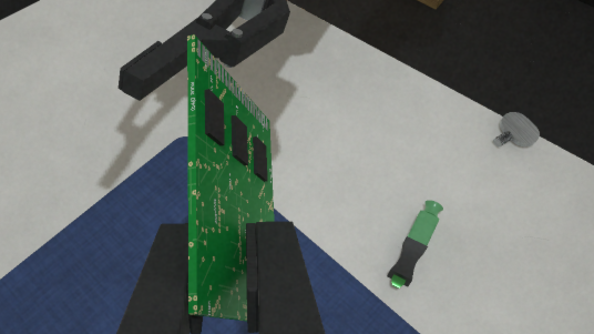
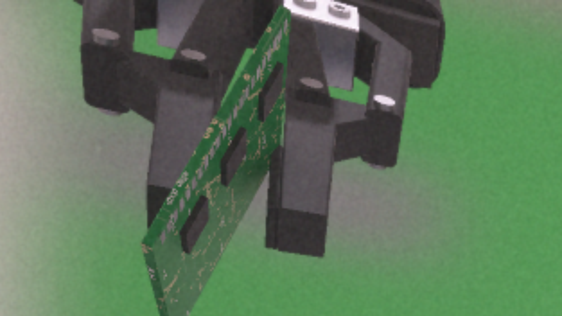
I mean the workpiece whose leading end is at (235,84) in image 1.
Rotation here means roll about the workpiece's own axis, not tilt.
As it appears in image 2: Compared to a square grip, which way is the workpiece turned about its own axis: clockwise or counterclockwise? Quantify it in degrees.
19.9 degrees clockwise
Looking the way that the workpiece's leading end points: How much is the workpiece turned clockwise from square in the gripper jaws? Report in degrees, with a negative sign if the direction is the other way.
-19.9
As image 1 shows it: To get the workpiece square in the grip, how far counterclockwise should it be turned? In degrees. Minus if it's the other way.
-19.9
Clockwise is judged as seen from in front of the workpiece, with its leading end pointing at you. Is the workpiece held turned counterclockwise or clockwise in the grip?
Clockwise
